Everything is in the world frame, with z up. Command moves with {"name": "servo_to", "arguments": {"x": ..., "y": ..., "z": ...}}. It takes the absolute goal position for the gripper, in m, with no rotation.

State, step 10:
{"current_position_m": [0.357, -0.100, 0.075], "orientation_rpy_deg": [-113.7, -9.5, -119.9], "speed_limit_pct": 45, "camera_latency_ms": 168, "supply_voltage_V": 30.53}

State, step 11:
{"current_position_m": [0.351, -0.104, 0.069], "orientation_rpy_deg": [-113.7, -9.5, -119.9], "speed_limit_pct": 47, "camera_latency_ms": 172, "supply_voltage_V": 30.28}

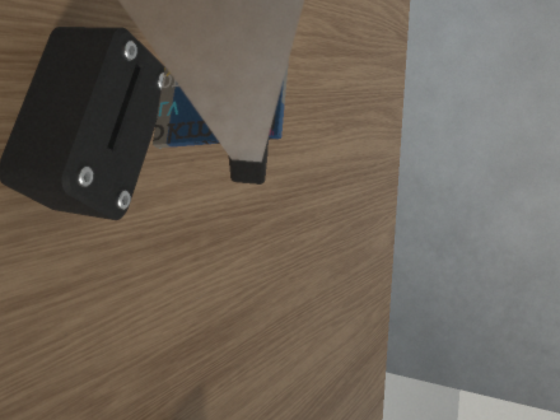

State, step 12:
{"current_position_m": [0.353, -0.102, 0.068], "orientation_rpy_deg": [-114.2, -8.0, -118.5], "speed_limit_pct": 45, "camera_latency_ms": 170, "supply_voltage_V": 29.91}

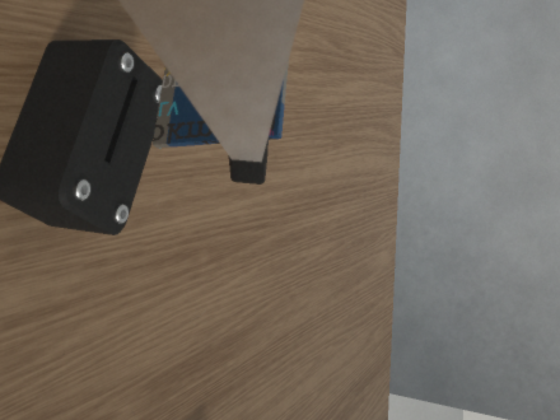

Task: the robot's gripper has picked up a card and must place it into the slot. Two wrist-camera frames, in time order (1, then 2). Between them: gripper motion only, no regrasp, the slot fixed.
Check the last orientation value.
[-114.2, -8.0, -118.5]
